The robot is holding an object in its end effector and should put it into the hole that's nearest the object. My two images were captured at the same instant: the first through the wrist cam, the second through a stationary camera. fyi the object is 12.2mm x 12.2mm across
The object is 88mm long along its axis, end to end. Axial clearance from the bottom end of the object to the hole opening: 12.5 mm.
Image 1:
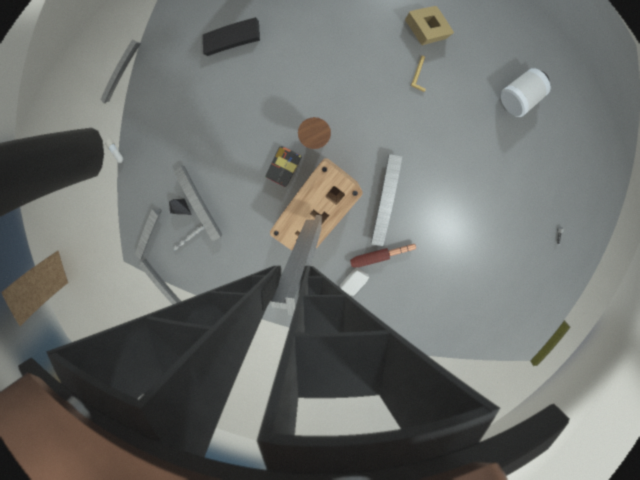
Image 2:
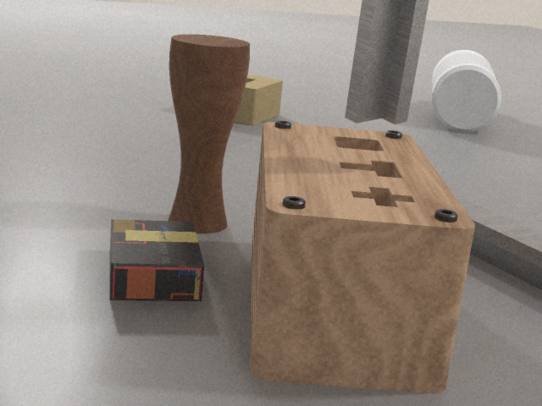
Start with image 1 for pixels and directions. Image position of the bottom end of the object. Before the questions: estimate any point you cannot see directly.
(313, 222)
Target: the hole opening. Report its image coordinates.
(317, 216)
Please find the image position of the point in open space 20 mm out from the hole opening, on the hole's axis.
(316, 225)
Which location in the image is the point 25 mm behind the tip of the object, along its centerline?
(307, 238)
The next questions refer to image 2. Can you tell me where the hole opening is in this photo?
(369, 167)
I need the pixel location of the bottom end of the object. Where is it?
(369, 116)
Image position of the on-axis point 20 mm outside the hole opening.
(380, 84)
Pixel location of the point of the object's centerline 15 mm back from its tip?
(379, 53)
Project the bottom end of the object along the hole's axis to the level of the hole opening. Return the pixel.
(362, 168)
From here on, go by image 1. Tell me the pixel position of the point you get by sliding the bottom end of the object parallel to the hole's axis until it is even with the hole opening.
(315, 216)
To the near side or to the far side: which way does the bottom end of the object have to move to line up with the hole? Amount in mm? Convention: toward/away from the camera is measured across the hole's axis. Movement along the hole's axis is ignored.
Near side, 0.8 mm
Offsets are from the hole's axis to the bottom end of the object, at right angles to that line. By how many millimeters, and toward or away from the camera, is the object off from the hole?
0.8 mm away from the camera.
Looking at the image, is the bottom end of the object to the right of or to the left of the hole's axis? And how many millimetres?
Left, 2.3 mm
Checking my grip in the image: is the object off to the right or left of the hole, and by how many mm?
Left, 2.3 mm
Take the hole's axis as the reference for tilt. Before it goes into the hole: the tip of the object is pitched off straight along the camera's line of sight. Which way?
Toward the lens
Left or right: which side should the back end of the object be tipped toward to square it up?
Right
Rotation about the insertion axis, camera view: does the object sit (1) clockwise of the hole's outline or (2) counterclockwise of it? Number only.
2
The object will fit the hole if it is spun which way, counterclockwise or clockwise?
clockwise
